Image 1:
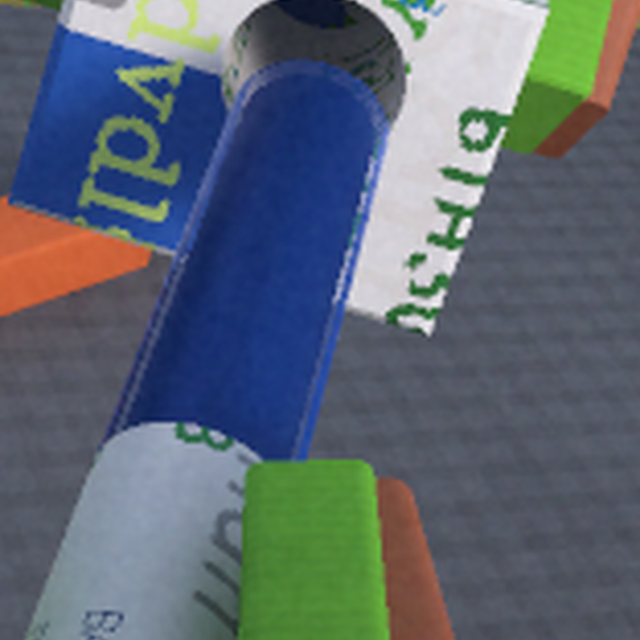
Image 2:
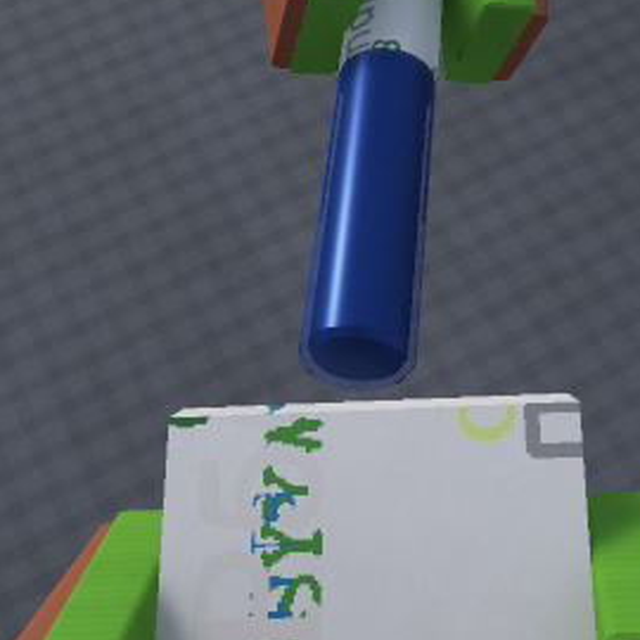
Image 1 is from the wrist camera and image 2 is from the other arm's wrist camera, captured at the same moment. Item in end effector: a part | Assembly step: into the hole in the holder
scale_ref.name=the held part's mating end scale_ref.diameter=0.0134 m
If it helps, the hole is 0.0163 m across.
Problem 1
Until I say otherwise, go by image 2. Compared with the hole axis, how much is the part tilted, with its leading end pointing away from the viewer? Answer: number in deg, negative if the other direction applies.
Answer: -15

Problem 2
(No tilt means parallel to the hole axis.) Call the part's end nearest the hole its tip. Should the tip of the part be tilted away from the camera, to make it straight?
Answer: Yes

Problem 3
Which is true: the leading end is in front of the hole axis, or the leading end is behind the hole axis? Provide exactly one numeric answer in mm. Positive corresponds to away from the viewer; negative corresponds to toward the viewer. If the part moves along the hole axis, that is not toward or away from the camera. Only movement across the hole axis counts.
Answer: 1.1

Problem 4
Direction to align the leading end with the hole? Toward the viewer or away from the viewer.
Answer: toward

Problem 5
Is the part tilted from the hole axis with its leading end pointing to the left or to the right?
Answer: left

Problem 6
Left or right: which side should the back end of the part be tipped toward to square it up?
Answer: Left

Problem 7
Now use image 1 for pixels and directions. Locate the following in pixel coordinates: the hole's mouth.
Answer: (313, 79)

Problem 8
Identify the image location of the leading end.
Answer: (311, 120)

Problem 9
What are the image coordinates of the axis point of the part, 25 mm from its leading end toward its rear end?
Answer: (250, 311)

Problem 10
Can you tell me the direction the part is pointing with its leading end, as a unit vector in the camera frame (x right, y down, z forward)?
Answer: [0.24, -0.51, 0.82]

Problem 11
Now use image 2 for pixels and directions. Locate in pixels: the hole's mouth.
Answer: (360, 424)

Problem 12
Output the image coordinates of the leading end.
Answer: (356, 364)

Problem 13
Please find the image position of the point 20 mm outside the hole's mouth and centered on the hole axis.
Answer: (360, 253)

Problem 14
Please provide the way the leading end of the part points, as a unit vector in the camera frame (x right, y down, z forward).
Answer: [-0.04, 0.81, -0.59]

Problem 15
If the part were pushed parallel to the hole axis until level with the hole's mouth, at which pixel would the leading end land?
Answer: (356, 426)

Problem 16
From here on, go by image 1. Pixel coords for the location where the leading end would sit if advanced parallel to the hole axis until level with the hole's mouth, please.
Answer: (315, 91)
